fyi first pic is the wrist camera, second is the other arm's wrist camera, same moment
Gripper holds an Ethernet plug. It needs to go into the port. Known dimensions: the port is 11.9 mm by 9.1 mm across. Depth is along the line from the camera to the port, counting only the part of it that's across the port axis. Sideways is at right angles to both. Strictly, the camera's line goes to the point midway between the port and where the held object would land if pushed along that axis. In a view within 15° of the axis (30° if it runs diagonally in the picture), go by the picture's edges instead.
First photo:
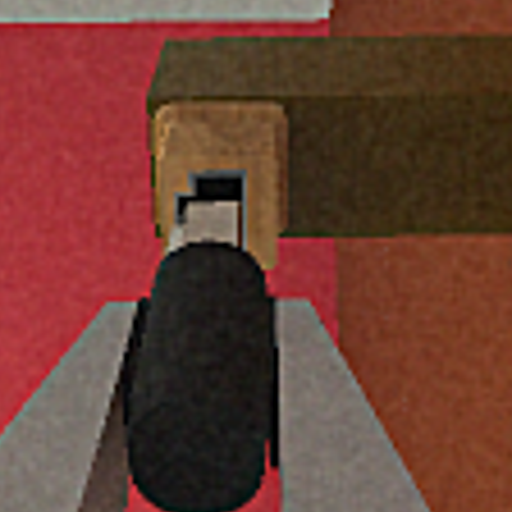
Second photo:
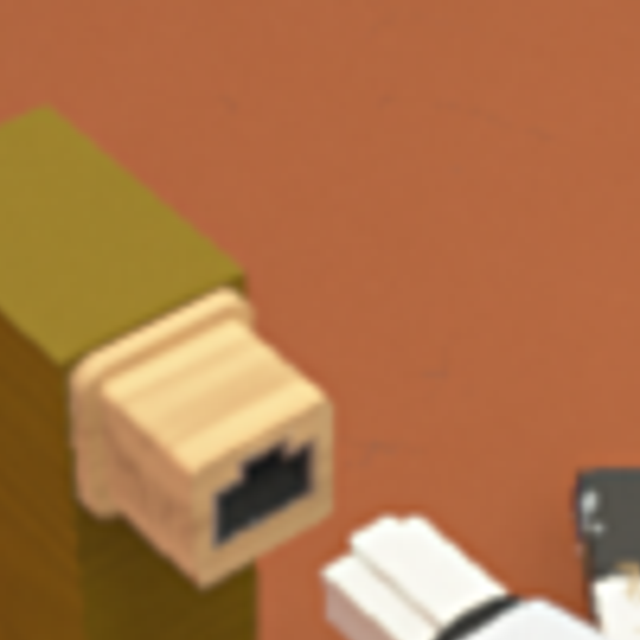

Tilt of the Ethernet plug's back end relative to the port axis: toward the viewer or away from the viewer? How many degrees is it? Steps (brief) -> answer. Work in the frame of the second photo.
Tip at x=369, y=565
10 mm back along its center line: x=433, y=622
If it were straight, that would be at x=433, y=622
The difference has a component of 0.0 px away from the viewer
At about 5.35 px/mm, that's 0.0 / 5.35 = 0.0 mm
Its back end leans asin(0.0 / 10) = 0° that way
Answer: 0 degrees

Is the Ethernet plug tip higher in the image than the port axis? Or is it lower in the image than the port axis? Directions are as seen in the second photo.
Higher
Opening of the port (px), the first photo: x=218, y=214
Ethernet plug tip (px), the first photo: x=215, y=243
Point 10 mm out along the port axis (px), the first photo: x=216, y=243
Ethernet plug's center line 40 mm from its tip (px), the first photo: x=200, y=410
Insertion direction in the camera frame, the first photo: [0.02, -0.52, 0.85]
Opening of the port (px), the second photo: x=264, y=493
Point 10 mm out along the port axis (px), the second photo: x=324, y=547
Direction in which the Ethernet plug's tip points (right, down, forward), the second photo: [-0.66, -0.49, 0.57]
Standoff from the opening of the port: 14.7 mm
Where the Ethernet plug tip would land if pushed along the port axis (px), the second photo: x=280, y=484
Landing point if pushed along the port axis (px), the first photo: x=218, y=201
